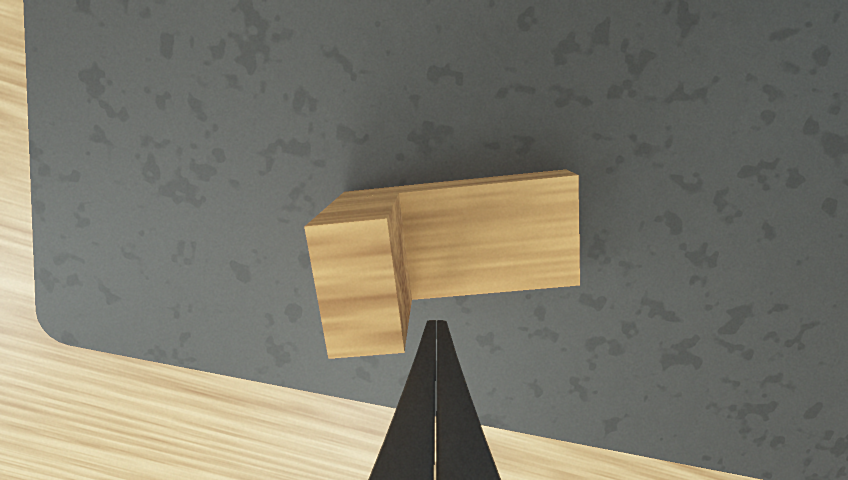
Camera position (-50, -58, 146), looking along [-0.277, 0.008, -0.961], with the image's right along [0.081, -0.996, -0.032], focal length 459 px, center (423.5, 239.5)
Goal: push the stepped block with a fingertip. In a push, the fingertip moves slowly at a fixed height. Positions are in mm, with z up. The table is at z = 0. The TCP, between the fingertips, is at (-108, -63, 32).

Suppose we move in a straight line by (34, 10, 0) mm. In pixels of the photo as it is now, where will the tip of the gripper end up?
(408, 204)

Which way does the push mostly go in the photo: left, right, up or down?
up

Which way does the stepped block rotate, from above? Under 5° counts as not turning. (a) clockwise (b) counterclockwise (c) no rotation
c

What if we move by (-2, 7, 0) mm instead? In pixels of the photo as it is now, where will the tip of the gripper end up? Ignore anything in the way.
(409, 334)

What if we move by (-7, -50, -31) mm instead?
(581, 319)
